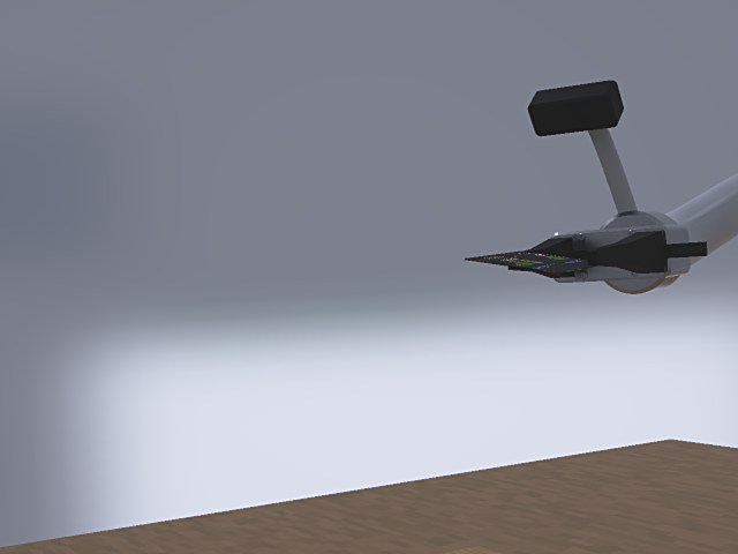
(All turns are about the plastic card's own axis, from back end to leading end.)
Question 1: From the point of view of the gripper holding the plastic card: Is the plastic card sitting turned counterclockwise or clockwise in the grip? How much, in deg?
11° counterclockwise

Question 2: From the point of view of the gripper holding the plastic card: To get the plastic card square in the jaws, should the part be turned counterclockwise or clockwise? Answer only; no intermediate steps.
Clockwise
